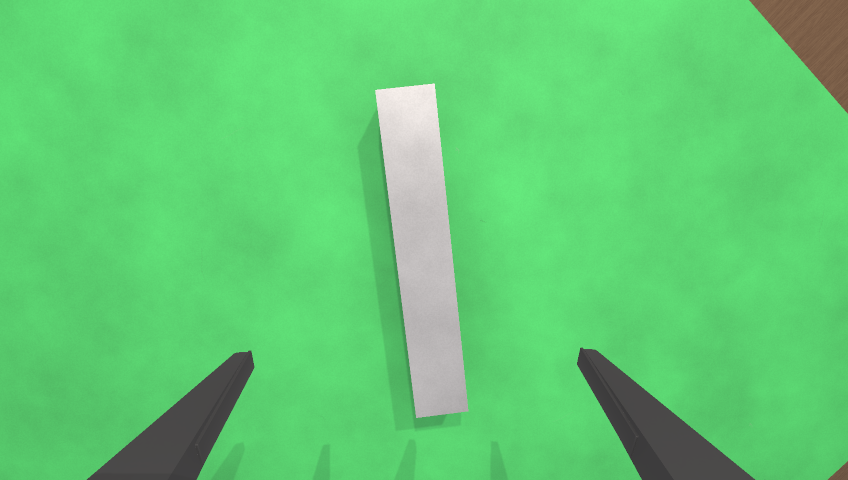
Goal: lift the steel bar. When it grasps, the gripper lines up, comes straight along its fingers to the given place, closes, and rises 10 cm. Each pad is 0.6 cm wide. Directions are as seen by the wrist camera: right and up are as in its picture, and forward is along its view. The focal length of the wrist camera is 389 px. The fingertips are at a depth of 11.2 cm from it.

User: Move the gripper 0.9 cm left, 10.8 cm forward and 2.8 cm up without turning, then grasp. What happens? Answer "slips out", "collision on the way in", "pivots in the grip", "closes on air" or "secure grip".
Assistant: secure grip

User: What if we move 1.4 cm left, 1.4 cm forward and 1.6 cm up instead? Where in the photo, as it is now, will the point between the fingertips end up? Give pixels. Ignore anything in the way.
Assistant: (375, 293)

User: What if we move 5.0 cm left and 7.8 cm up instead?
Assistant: (245, 88)

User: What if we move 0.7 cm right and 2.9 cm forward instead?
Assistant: (437, 333)

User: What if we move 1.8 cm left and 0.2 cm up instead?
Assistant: (356, 350)

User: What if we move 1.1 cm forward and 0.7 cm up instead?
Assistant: (418, 323)

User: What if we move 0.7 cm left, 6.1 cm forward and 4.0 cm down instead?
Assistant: (404, 405)

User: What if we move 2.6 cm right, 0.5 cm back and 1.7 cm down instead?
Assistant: (511, 426)
